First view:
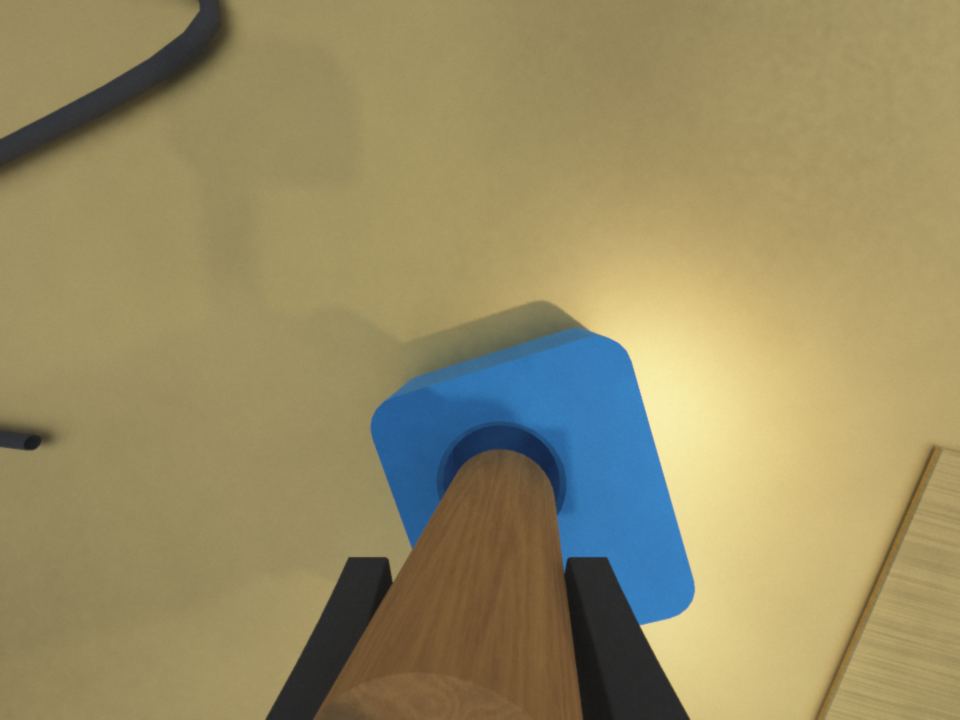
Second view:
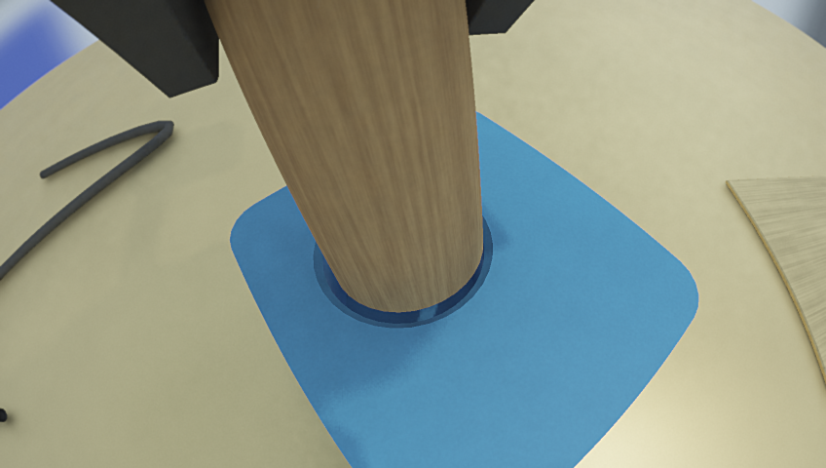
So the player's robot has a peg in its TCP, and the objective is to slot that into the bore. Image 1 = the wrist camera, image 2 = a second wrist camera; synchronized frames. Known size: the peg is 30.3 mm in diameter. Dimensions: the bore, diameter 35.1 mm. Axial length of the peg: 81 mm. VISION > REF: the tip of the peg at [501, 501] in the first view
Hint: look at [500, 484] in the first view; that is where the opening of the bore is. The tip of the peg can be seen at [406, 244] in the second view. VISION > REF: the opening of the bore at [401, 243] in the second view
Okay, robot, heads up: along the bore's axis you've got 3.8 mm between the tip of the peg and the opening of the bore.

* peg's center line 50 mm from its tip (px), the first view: [478, 615]
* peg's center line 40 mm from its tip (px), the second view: [351, 49]
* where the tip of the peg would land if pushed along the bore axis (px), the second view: [407, 255]
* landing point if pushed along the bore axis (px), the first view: [501, 495]
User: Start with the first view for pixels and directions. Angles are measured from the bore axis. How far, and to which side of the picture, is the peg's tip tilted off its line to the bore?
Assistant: 4° to the right
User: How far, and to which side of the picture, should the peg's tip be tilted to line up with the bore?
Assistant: 4° to the left
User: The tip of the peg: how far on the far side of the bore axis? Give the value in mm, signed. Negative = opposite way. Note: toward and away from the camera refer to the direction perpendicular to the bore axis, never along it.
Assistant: +3
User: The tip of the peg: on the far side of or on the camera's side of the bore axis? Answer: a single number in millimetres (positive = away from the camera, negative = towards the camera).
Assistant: +3
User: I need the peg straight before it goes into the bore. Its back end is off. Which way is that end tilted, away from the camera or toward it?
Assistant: Toward the camera.
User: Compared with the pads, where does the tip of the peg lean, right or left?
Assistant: right
